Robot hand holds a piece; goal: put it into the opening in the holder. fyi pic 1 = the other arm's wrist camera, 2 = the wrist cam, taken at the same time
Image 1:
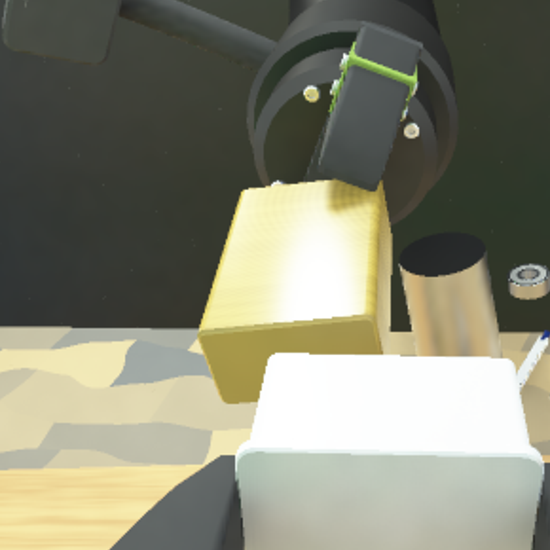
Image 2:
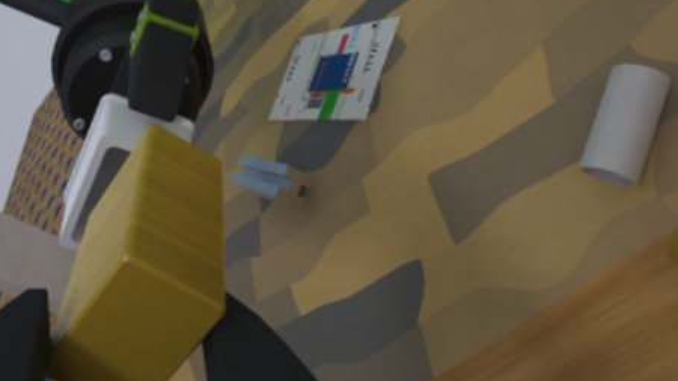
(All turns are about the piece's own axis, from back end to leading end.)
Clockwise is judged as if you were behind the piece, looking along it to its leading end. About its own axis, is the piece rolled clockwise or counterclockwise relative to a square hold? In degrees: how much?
28.8° clockwise
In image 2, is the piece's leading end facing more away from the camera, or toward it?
Away
